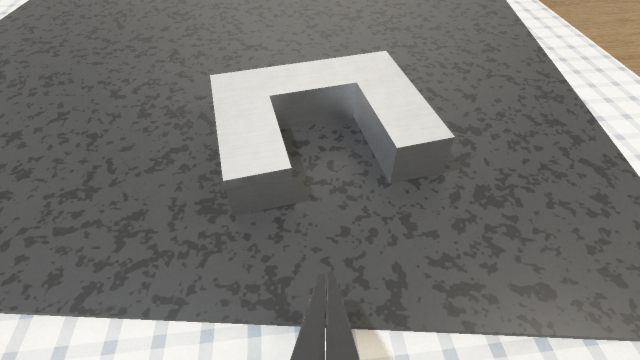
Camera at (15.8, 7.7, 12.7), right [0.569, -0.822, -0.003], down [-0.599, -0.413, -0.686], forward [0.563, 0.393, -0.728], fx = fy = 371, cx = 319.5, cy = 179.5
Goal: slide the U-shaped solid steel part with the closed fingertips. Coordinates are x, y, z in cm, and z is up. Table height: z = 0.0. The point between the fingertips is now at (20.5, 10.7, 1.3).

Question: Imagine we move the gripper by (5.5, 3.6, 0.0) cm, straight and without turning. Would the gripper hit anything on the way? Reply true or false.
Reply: false

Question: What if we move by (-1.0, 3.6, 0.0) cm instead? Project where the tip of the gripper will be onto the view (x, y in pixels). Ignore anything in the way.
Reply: (224, 263)
